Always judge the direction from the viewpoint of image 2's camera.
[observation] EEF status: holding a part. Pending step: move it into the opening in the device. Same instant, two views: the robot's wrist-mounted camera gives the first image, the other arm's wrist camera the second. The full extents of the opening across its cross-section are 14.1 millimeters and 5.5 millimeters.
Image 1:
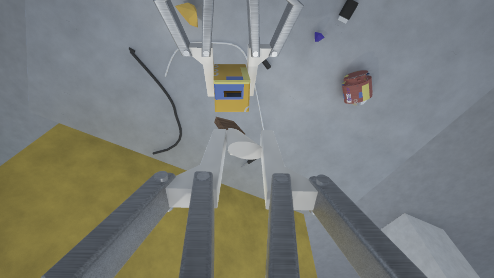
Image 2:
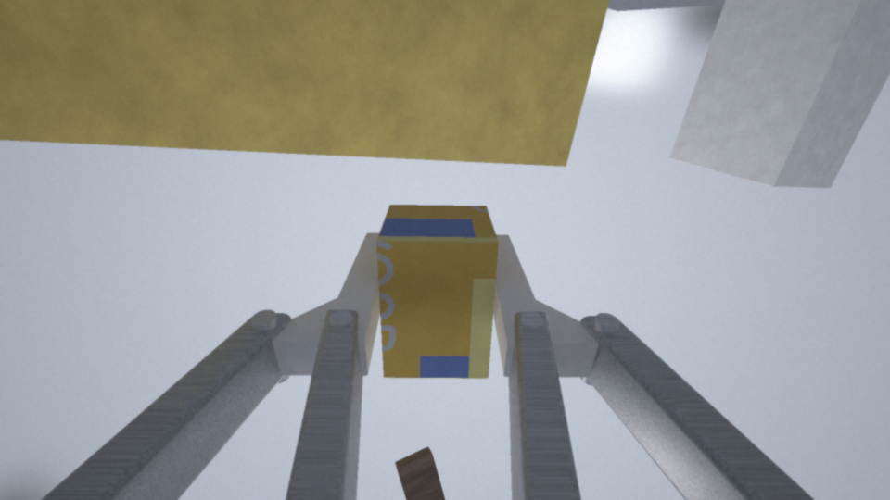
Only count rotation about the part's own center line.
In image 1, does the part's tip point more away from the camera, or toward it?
away
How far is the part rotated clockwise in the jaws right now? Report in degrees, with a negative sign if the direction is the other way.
-19.5
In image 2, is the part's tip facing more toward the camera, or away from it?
toward
